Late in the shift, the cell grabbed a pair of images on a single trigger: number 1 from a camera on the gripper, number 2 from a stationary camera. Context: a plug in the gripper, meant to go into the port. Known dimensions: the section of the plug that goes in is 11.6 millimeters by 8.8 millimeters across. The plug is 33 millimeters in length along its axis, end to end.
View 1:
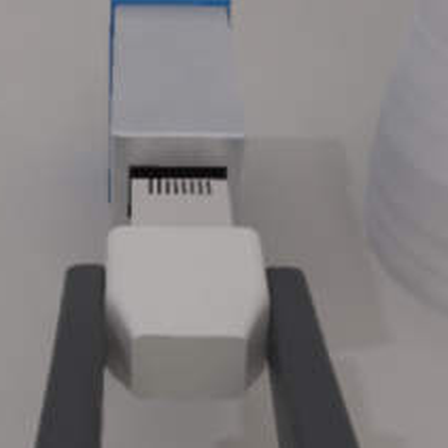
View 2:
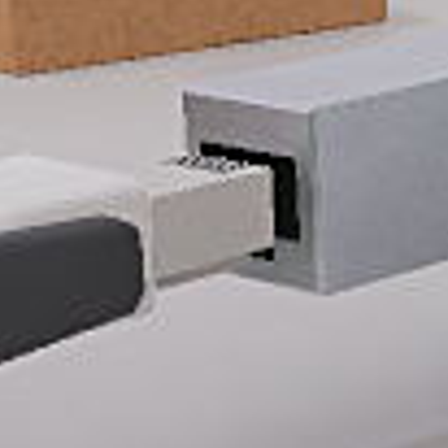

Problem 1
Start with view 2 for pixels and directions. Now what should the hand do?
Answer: It's lined up and straight, so guide it straight in.
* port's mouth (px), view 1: [177, 192]
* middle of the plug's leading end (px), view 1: [178, 202]
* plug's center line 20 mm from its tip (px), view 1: [184, 293]
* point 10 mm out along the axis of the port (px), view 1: [179, 233]
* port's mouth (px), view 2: [249, 190]
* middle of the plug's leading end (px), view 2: [228, 197]
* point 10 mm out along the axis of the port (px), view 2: [158, 213]
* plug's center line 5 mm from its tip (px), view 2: [183, 208]
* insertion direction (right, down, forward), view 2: [0.68, -0.21, 0.70]
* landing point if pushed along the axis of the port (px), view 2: [249, 191]
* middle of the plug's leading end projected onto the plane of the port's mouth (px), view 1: [178, 192]

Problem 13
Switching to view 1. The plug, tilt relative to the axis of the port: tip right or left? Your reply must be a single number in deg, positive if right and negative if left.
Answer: 0
